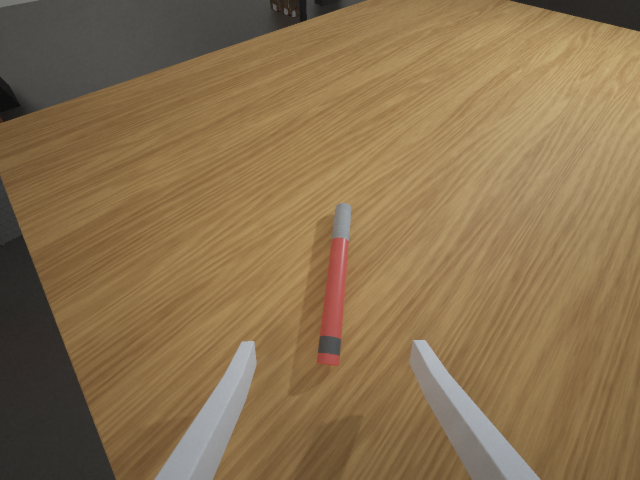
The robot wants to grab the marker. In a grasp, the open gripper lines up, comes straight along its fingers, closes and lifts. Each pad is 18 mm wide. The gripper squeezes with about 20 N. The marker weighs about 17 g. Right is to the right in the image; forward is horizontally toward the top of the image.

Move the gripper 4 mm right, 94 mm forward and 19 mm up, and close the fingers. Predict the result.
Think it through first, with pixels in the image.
Open fingertips: (272, 213) and (399, 212)
Their height above the table: 51 mm
Way in: clear.
Between the pads: nothing. They close 36 mm to the side of it.
Answer: The fingers miss it, and close on air.

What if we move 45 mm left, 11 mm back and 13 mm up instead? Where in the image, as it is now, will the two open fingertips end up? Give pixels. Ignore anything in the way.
(164, 372) and (342, 371)

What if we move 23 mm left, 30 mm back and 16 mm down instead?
(217, 410) and (375, 408)

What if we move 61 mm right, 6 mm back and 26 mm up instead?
(360, 361) and (547, 359)

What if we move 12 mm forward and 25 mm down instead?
(265, 338) and (396, 337)
